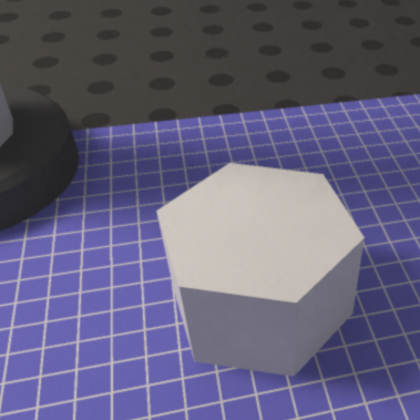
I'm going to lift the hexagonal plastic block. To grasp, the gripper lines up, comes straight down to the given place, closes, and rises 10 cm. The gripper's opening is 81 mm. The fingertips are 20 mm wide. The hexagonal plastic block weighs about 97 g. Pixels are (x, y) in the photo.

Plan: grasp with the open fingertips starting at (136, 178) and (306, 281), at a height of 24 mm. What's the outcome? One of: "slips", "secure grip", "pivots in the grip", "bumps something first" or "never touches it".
bumps something first
